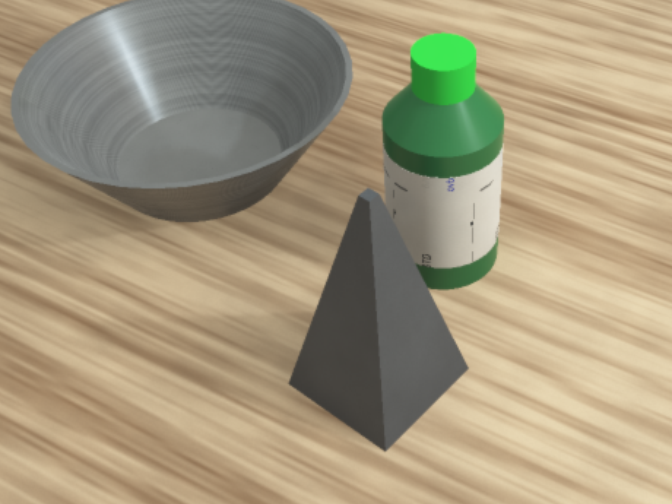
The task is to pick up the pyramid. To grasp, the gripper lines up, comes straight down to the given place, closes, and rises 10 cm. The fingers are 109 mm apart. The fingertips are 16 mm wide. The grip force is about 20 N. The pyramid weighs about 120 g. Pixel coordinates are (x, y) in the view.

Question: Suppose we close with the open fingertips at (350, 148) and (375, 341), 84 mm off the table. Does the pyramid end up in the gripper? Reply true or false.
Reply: true
